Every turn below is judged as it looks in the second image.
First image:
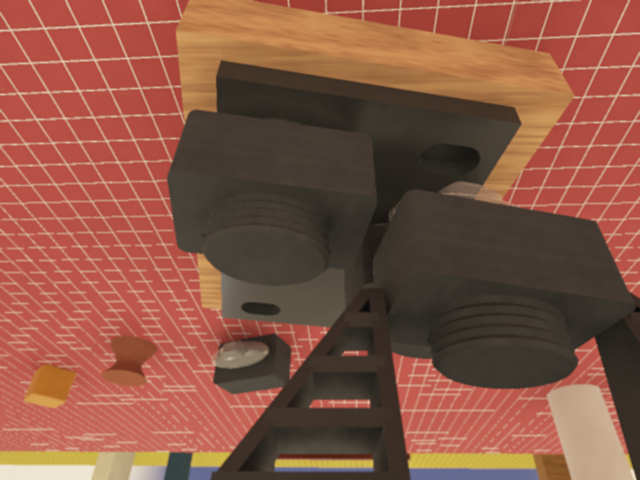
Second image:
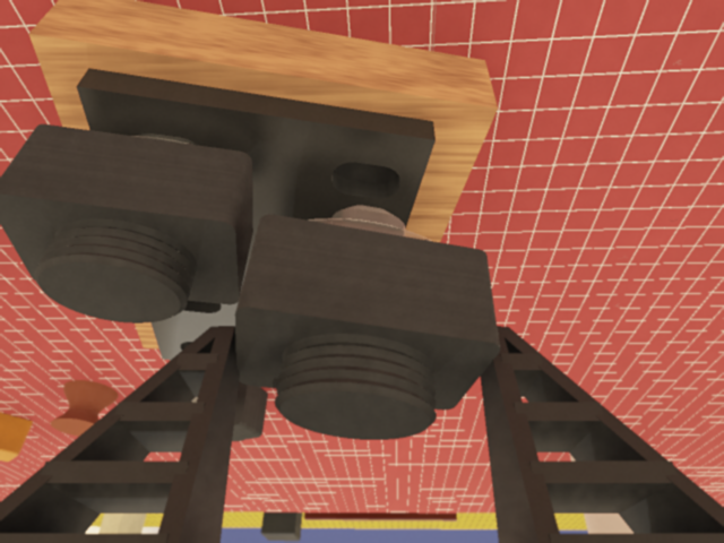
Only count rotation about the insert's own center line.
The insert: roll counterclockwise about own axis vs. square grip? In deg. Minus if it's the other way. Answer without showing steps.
-10

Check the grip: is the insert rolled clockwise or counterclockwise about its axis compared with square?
Clockwise

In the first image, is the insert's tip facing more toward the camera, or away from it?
Away
